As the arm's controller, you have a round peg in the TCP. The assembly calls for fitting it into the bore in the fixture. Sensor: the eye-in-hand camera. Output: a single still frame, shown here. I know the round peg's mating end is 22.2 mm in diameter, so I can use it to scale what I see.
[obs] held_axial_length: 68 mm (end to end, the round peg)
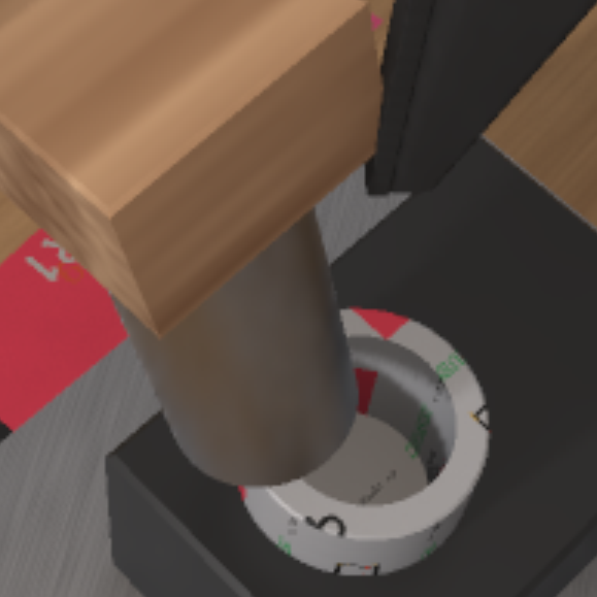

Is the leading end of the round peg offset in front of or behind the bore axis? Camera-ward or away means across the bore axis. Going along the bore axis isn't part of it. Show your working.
Leading end at (262, 399), bore at (364, 418)
Gap along the axis ≈ 10.9 mm
Pushed straight in, it lands at (257, 436)
Its miss has a component of 39.8 px toward the viewer
Scale that way ≈ 7.56 px/mm
Offset = 39.8 / 7.56 = 5.3 mm
Final answer: In front

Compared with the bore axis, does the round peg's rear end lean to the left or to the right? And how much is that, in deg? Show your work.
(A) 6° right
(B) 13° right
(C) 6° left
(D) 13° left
Leading end at (262, 399)
50 mm back along its center line: (174, 145)
If it were straight, that would be at (293, 174)
The difference has a component of 124.0 px to the left
At about 10.98 px/mm, that's 124.0 / 10.98 = 11.3 mm
Its rear end leans asin(11.3 / 50) = 13° that way, so its leading end points to the right
Final answer: D

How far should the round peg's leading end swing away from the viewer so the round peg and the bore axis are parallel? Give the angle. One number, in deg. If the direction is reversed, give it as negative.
+2

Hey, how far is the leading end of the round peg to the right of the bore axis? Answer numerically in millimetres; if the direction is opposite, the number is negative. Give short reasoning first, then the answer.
Leading end at (262, 399), bore at (364, 418)
Gap along the axis ≈ 10.9 mm
Pushed straight in, it lands at (257, 436)
Its miss has a component of 100.9 px to the left
Scale that way ≈ 8.25 px/mm
Offset = 100.9 / 8.25 = 12.2 mm
Final answer: -12.2

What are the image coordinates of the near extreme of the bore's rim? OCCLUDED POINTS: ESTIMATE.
(348, 503)

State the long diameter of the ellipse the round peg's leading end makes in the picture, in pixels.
191 px

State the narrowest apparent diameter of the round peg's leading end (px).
167 px

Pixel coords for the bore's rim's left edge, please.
(274, 399)

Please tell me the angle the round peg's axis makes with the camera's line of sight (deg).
29°

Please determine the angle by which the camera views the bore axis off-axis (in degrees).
24°

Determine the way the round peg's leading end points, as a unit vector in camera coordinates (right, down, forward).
[0.21, 0.56, 0.80]

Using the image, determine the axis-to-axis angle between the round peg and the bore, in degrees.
13°

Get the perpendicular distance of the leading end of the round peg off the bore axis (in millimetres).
13.3 mm
